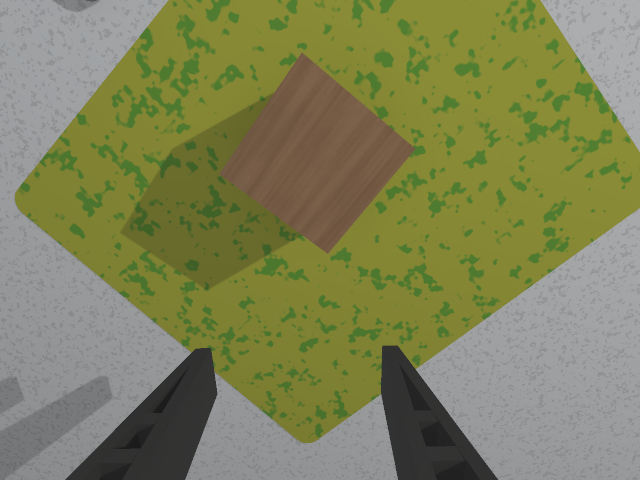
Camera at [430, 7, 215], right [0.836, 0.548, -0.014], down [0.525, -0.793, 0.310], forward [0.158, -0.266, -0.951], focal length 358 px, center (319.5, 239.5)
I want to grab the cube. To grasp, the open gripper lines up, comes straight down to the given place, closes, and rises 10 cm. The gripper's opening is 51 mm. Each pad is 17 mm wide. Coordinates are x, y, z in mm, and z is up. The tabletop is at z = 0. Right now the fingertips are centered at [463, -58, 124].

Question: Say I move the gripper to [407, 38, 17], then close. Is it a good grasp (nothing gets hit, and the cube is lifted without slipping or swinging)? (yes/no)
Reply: no
